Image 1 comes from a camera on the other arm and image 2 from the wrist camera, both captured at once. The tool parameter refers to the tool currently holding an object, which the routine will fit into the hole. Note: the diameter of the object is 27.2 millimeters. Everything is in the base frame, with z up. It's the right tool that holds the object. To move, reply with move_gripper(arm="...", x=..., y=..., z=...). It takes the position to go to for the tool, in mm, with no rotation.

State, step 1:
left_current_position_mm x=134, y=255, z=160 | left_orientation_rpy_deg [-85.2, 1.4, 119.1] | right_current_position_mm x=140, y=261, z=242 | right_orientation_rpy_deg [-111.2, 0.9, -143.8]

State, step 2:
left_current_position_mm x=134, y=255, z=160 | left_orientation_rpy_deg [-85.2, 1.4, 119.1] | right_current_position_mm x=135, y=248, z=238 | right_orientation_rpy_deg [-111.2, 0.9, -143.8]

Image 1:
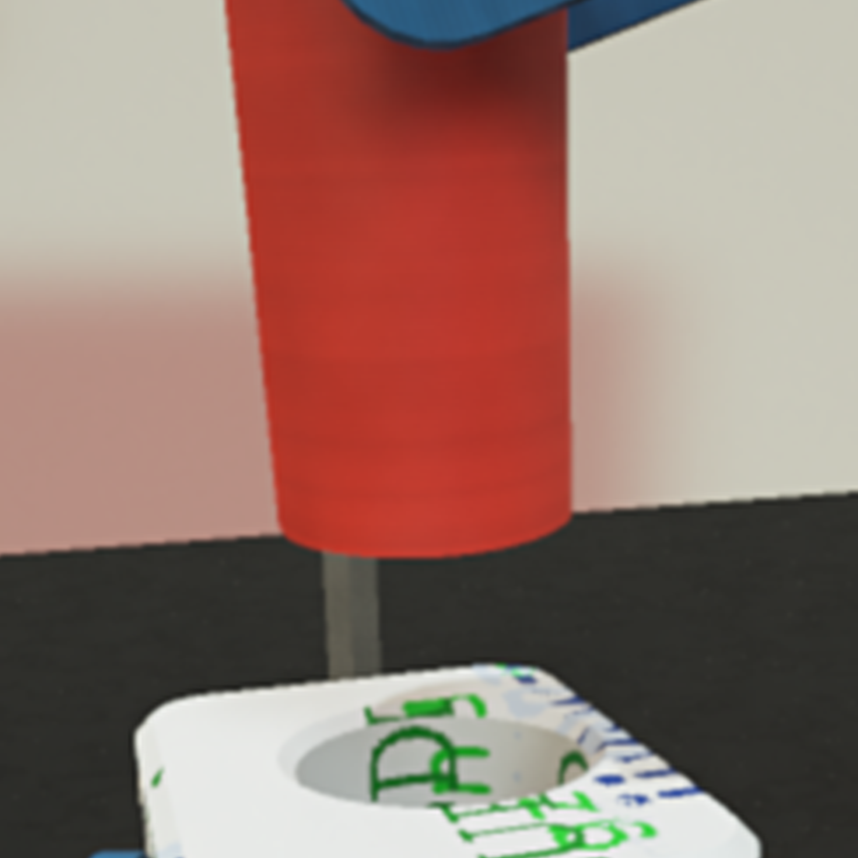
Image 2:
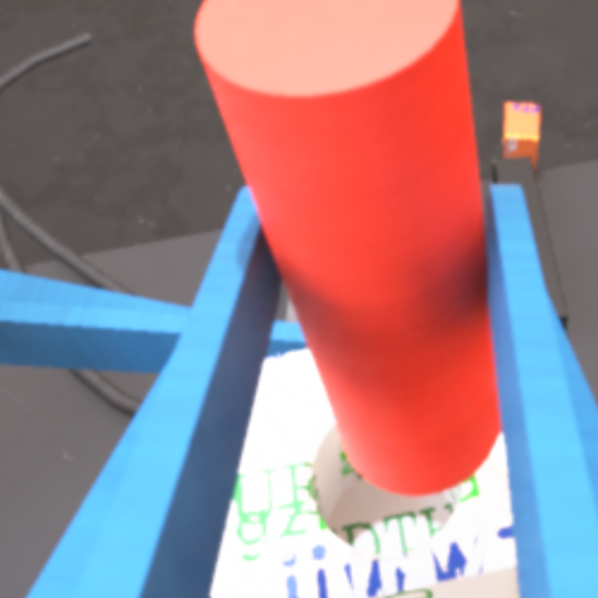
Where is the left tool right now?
x=134, y=255, z=160

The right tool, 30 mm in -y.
move_gripper(arm="right", x=135, y=218, z=238)
